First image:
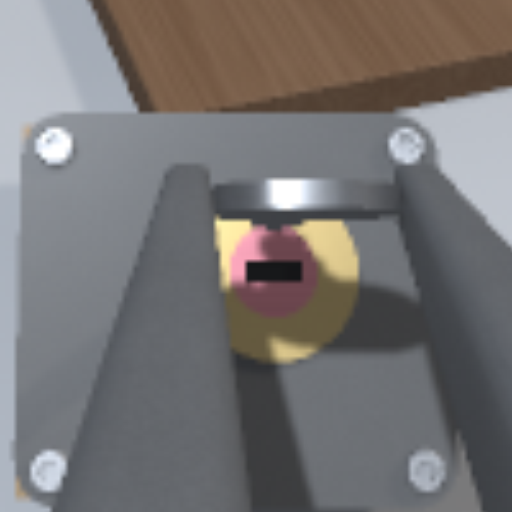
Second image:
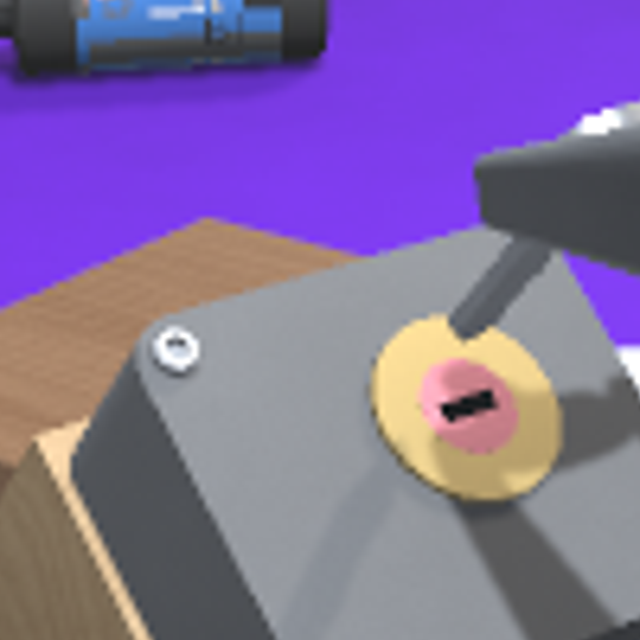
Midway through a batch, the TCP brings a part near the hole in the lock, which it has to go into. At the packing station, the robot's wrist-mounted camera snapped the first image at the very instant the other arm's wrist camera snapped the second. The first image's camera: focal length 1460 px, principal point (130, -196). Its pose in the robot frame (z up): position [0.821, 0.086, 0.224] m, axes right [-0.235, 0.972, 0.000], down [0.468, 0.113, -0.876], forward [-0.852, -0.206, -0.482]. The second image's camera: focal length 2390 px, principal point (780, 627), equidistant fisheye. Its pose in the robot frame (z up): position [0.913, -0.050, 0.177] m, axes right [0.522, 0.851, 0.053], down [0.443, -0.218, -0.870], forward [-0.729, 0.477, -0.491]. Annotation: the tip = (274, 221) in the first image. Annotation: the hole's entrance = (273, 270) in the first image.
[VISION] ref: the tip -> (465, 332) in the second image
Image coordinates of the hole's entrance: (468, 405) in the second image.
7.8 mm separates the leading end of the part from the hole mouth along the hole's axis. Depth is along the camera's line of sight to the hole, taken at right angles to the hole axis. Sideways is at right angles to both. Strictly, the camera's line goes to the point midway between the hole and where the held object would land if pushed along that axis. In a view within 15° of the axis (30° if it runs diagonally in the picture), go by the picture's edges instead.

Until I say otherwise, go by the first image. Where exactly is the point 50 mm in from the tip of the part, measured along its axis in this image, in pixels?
(314, 194)

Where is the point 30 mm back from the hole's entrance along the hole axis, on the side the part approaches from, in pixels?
(293, 263)

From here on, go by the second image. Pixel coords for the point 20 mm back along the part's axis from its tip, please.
(533, 251)

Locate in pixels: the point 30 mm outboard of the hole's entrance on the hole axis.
(570, 289)

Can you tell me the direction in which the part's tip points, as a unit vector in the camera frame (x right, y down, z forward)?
[-0.51, 0.40, 0.76]

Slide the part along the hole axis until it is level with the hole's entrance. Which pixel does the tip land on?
(441, 361)

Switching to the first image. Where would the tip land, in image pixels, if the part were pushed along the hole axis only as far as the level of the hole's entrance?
(269, 224)

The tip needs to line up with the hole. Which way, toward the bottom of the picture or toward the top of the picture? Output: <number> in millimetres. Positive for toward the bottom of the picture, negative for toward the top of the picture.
+7
